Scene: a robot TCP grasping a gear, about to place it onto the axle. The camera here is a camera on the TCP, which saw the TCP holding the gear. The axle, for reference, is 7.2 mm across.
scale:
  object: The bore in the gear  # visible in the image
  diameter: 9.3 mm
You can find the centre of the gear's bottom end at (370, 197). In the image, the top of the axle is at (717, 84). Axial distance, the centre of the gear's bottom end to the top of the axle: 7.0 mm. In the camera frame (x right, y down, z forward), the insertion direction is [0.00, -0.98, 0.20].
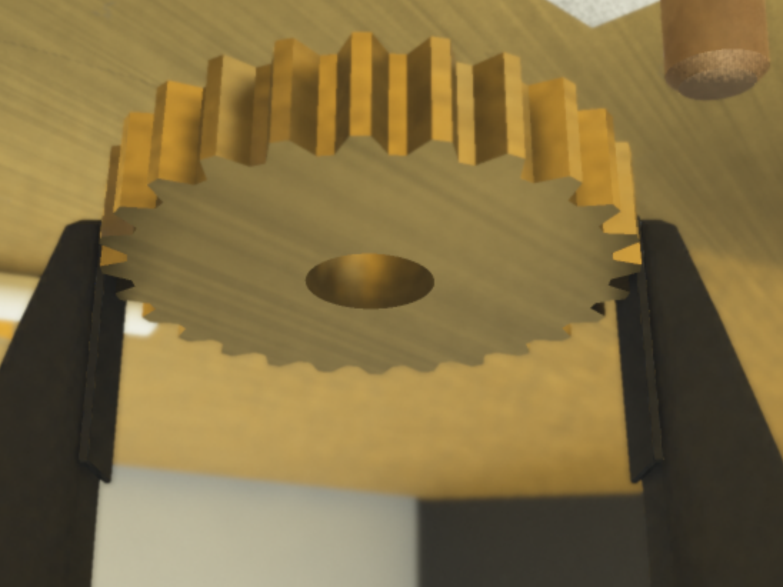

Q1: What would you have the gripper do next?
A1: Tilt the gear's rear end 10.5 deg away from the camera, pivoting on its leading end. Shift the gear 0.025 m right. Then push it straight on.
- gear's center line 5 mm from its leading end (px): (370, 257)
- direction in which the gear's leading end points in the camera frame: [0.01, -0.93, 0.37]
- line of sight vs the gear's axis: 60.1 deg
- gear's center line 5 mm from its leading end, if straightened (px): (370, 262)
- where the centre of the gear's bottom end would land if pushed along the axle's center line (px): (370, 110)
